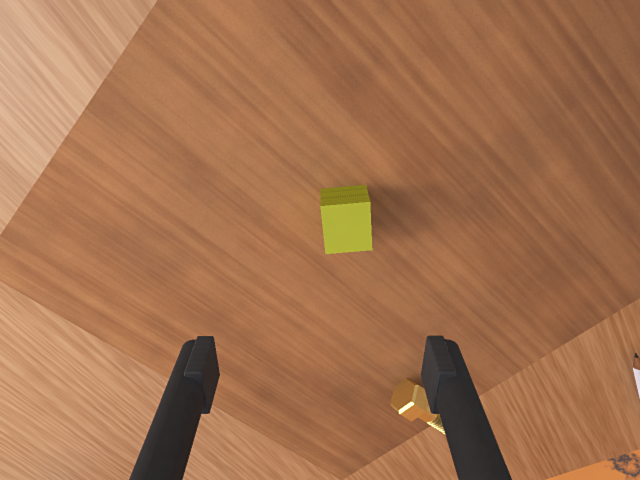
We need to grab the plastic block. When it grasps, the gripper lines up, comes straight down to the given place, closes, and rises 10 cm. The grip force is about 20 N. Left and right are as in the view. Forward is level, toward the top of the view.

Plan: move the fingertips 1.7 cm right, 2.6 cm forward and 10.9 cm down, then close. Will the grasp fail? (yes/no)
yes

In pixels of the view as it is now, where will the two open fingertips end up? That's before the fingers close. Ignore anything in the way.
(284, 177) and (418, 177)

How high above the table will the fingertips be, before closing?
1.2 cm

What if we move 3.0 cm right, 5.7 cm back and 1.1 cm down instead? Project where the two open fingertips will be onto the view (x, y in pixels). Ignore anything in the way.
(304, 433) and (469, 433)

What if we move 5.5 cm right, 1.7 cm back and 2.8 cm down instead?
(361, 338) and (531, 338)

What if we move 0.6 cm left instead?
(200, 355) and (406, 355)

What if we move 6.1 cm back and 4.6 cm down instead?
(249, 377) and (390, 377)

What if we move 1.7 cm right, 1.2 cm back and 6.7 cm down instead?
(280, 277) and (426, 277)

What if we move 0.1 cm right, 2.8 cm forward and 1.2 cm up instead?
(201, 315) and (445, 314)

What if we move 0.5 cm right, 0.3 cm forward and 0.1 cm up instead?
(230, 351) and (439, 351)

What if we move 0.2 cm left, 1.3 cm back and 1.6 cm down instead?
(225, 352) and (407, 352)
